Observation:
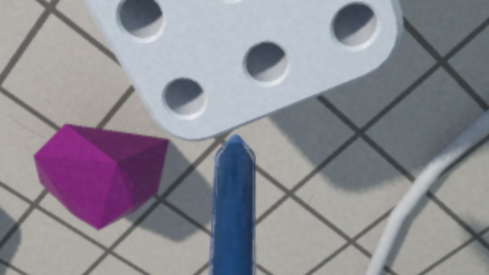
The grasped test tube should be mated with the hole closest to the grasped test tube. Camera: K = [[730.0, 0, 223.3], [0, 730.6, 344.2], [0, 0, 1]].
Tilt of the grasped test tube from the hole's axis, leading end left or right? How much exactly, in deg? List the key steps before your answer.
Leading end at [235, 138]
30 mm back along its center line: [233, 228]
If it were straight, that would be at [234, 223]
The difference has a component of 0.9 px left
At about 5.1 px/mm, that's 0.9 / 5.1 = 0.2 mm
Its back end leans asin(0.2 / 30) = 0° that way
Final answer: 0 degrees

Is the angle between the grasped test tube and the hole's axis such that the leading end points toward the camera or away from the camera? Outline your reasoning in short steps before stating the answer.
If it were straight, the grasped test tube would be seen about 32° from end-on
It's seen about 34° from end-on
Its back end leans 34 - 32 = 2° away from the camera, so its leading end points toward the camera
Final answer: Toward

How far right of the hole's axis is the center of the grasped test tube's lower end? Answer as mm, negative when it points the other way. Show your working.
Leading end at [235, 138], hole at [266, 64]
Gap along the axis ≈ 33.3 mm
Pushed straight in, it lands at [237, 65]
Its miss has a component of 29.3 px left
Scale that way ≈ 3.95 px/mm
Offset = 29.3 / 3.95 = 7.4 mm
Final answer: -7.4
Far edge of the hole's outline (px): [266, 83]
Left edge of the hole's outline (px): [245, 65]
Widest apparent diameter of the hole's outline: 42 px
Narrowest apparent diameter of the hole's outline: 39 px
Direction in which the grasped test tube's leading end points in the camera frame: [0.03, -0.77, 0.64]
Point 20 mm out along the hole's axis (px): [268, 105]
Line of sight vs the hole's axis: 27 degrees
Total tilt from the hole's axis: 2 degrees
